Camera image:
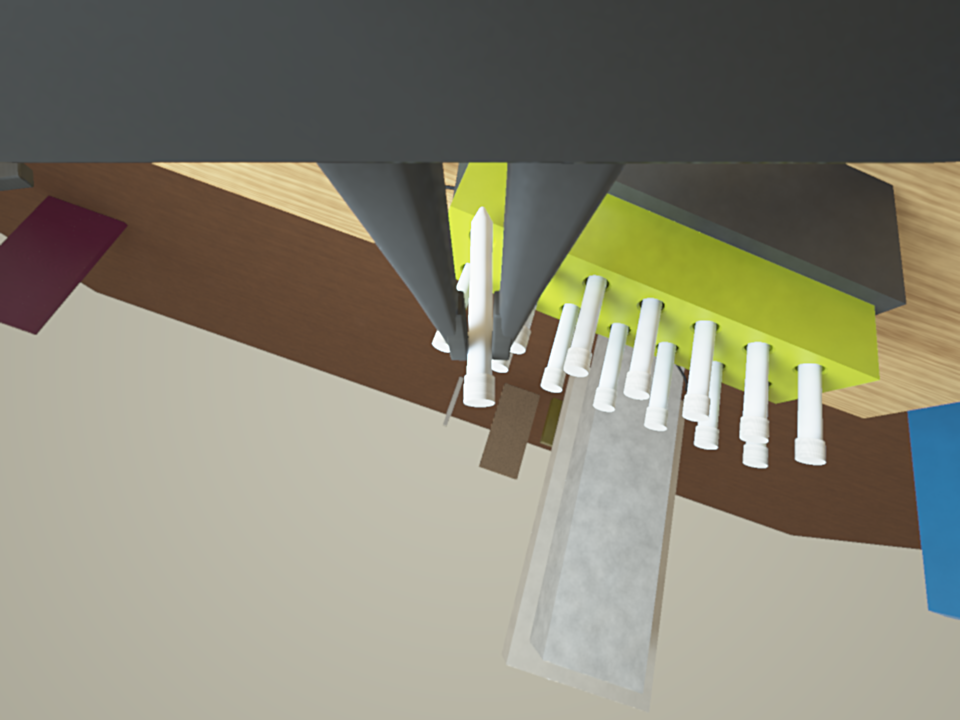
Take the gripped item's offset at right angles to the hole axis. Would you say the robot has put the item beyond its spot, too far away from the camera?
No
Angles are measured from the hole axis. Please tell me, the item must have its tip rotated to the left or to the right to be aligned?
To the right.
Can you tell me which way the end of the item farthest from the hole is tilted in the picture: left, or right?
Right
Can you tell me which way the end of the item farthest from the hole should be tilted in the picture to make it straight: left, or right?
Left
